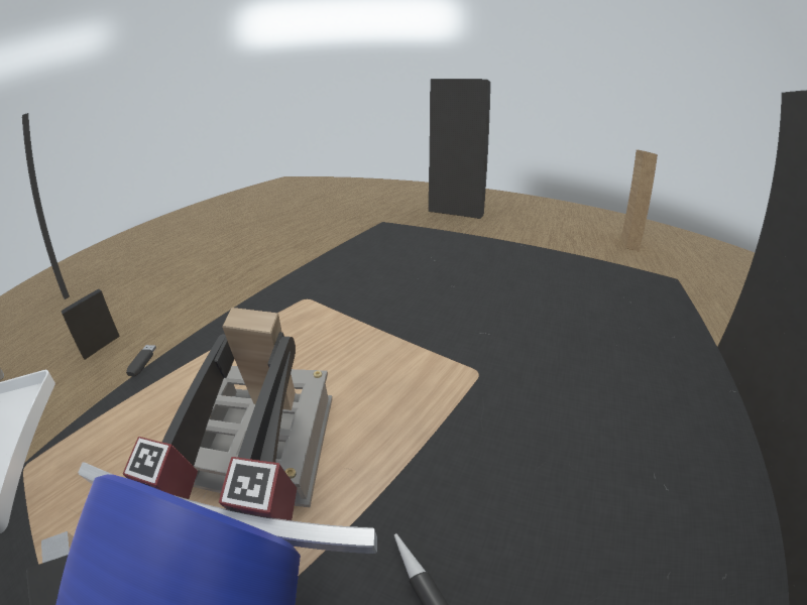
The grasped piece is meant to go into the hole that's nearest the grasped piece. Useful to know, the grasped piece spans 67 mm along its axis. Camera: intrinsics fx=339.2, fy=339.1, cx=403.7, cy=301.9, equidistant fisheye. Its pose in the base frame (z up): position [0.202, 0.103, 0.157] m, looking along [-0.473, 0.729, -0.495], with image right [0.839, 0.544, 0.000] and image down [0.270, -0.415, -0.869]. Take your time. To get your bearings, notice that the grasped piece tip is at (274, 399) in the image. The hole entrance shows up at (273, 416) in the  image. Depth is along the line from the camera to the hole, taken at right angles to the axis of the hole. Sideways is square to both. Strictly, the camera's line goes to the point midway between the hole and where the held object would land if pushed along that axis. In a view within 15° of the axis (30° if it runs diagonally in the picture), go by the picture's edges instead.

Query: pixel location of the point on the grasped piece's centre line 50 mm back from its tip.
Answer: (257, 344)
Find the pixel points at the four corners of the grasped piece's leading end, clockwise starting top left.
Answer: (259, 388), (294, 393), (290, 410), (255, 404)
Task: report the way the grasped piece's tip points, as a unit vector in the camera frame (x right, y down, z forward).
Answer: [-0.13, 0.72, 0.68]
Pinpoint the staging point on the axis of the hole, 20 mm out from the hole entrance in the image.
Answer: (264, 393)
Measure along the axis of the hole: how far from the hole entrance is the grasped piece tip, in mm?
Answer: 15 mm
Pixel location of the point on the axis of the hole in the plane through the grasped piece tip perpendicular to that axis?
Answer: (266, 399)
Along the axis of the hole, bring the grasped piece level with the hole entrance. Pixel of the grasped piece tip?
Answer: (281, 416)
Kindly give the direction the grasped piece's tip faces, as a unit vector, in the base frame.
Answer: [-0.24, 0.13, -0.96]
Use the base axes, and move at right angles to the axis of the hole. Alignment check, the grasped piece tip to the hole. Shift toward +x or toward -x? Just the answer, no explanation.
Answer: -x
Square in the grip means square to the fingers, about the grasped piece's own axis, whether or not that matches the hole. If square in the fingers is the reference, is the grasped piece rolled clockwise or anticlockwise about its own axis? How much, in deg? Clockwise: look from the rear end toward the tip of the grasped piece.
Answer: Clockwise, 1 degree
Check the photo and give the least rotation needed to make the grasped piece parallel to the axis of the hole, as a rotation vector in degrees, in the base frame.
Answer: [-7, -14, 0]
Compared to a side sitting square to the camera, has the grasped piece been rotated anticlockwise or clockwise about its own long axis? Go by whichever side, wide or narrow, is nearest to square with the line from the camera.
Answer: Clockwise
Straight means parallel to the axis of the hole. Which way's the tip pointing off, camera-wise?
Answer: Away from the camera.
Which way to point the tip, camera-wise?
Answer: Toward the camera.
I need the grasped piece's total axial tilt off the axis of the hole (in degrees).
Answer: 16 degrees
